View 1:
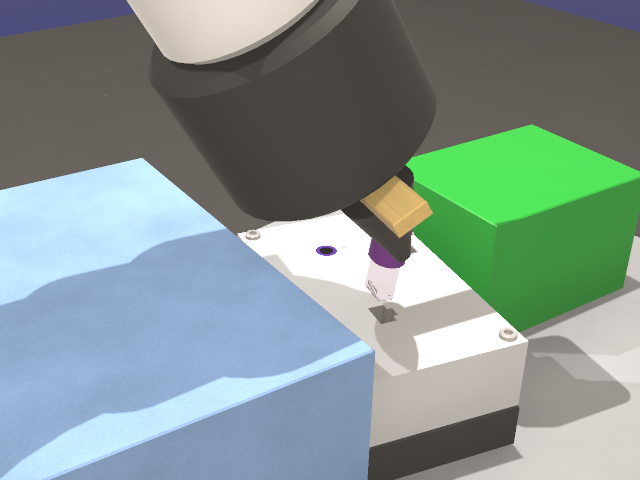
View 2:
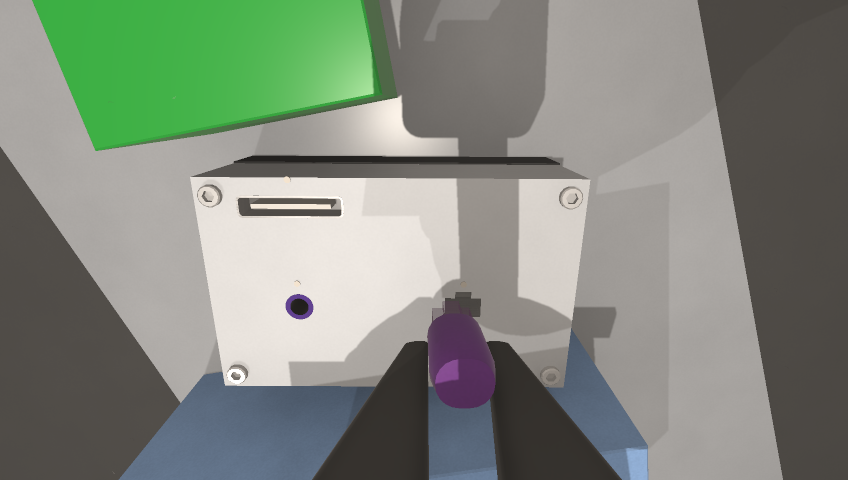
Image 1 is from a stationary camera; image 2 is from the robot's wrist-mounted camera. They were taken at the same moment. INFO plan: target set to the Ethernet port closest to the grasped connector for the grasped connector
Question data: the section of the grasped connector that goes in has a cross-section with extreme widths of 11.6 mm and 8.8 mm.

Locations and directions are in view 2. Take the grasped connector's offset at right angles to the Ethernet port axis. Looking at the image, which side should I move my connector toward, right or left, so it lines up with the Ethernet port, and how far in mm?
Right, 4 mm
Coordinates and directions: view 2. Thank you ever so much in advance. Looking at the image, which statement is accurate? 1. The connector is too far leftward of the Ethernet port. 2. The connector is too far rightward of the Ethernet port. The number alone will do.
1
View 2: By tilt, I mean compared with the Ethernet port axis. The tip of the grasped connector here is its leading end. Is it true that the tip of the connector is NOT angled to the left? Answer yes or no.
no
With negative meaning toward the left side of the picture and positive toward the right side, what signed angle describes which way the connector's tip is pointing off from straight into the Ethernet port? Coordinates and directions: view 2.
-2°
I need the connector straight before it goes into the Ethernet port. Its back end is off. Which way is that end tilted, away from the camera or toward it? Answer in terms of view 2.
Toward the camera.
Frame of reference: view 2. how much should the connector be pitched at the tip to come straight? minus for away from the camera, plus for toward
+9°
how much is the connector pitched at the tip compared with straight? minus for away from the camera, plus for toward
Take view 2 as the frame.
-9°
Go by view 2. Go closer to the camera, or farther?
Farther.
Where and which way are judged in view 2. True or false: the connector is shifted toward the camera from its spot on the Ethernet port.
True
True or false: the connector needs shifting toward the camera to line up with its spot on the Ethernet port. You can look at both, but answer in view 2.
False
